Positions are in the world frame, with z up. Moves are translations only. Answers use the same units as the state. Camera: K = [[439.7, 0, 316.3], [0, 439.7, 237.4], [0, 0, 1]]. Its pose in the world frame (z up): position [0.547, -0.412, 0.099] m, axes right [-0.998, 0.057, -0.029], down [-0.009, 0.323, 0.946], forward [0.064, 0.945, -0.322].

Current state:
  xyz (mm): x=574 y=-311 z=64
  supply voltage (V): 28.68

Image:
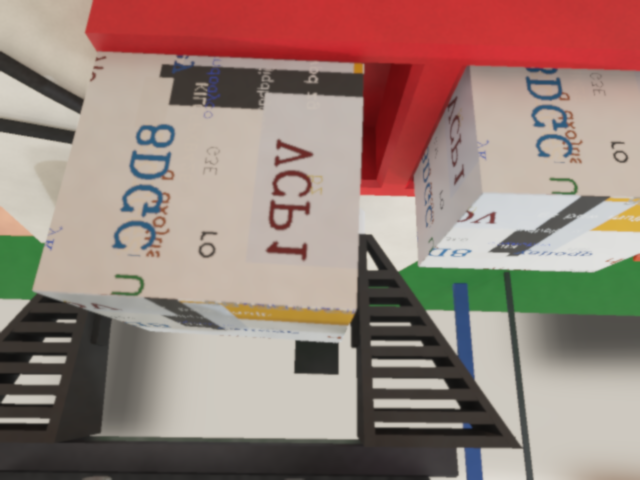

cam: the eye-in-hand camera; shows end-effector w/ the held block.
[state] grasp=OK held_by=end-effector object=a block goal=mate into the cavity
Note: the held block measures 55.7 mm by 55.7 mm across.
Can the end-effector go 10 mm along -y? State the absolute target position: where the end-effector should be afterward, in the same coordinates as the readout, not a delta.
x=574 y=-321 z=64
